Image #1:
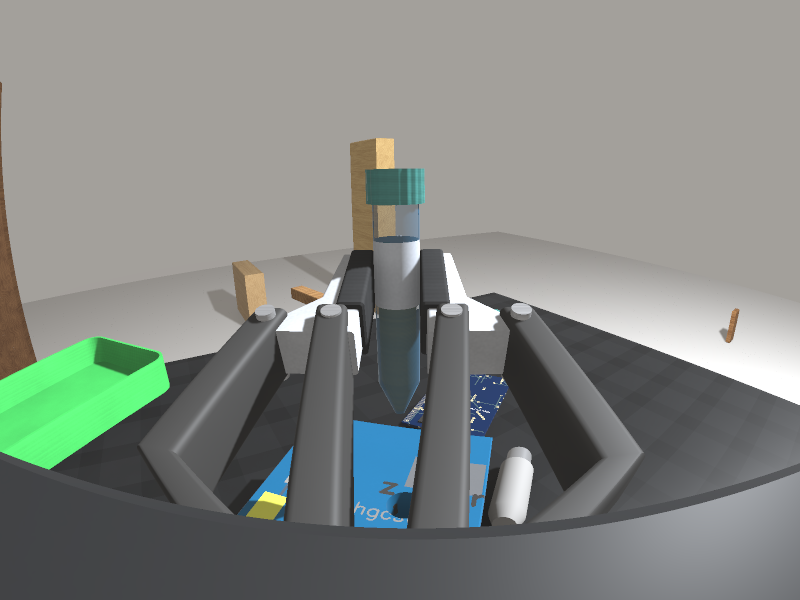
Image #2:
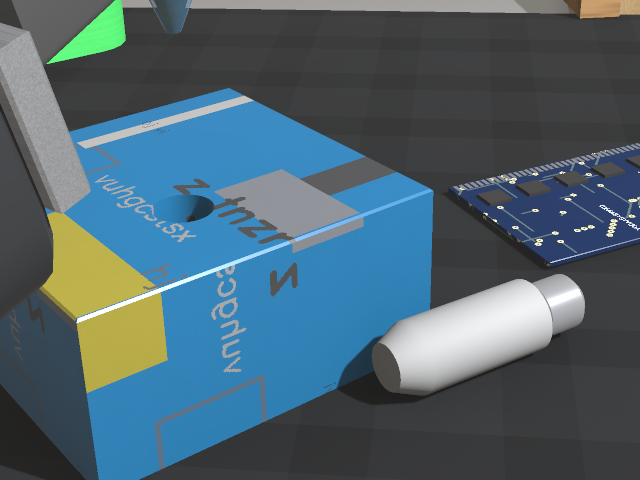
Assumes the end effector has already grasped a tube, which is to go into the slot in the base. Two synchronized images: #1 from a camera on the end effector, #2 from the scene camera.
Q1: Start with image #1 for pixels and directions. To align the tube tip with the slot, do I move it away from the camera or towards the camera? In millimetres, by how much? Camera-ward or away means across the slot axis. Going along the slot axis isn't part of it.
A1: towards, 2.9 mm
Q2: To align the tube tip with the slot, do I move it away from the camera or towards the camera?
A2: towards
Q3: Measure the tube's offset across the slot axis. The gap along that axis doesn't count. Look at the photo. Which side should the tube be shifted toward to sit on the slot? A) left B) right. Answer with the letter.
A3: B
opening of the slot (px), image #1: (405, 504)
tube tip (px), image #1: (399, 411)
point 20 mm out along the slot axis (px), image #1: (404, 464)
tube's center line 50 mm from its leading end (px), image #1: (396, 256)
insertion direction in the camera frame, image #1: [0.02, 0.95, 0.30]
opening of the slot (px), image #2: (182, 208)
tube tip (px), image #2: (173, 31)
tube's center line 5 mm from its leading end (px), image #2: (171, 8)
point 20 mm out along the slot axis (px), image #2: (175, 125)
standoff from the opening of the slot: 39.9 mm
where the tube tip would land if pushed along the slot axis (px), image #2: (187, 202)
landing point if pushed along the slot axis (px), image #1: (401, 499)
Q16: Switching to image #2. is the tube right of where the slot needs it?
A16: yes
